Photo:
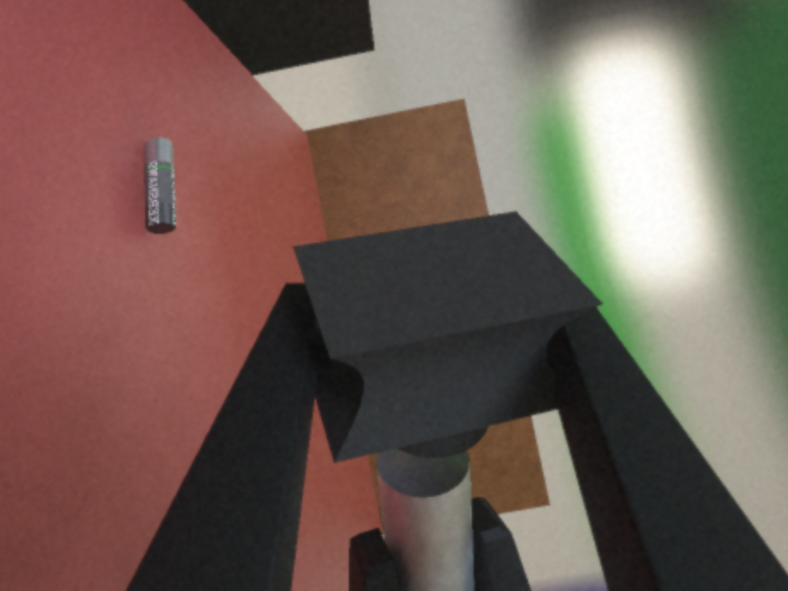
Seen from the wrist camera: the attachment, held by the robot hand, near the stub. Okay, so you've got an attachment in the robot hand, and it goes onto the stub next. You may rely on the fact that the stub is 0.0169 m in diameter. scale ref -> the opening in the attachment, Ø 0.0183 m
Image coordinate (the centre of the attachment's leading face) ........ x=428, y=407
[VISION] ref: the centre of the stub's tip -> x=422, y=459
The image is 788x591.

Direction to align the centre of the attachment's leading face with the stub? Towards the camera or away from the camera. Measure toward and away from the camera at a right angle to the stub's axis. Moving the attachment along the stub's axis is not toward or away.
towards
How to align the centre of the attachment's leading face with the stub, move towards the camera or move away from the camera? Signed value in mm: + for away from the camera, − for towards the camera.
-2.4
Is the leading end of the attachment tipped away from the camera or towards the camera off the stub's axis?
away
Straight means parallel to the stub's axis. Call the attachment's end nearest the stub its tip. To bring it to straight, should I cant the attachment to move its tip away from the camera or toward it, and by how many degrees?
Tip toward the camera, 6°
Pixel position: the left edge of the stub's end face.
x=376, y=460
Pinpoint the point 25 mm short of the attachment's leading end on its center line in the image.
x=436, y=297
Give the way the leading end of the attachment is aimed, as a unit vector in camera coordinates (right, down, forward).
[0.00, 0.88, 0.48]
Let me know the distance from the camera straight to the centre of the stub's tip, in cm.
13.1 cm
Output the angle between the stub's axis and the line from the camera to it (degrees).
45 degrees
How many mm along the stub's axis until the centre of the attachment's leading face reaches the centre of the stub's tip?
9.6 mm
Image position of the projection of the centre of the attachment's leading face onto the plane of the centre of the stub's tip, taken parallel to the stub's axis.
x=431, y=448
